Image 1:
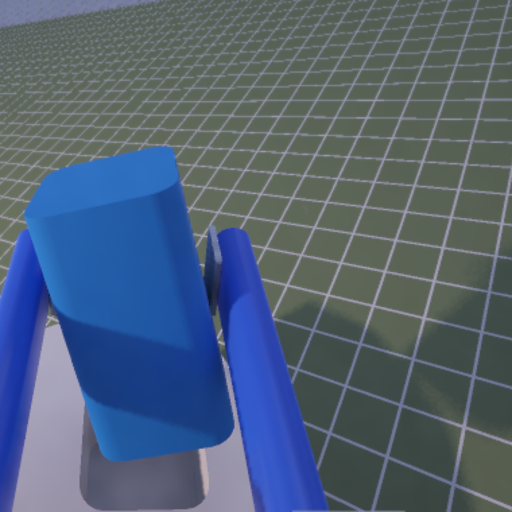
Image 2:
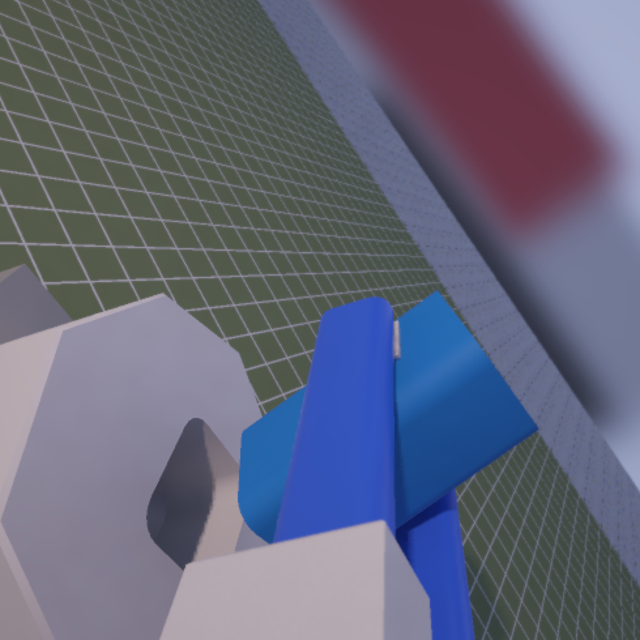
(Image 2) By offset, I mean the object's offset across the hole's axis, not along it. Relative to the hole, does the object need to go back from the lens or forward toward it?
Forward toward the lens, 5.2 mm.
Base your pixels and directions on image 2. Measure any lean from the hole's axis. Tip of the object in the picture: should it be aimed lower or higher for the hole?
higher
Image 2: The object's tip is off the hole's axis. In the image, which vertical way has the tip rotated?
Down
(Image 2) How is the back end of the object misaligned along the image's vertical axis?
Tilted up
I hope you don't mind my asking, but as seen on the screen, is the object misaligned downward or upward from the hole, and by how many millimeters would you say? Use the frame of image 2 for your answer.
Downward, 4.4 mm
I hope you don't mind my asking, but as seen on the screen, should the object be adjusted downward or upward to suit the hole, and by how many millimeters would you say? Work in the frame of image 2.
Upward, 4.4 mm
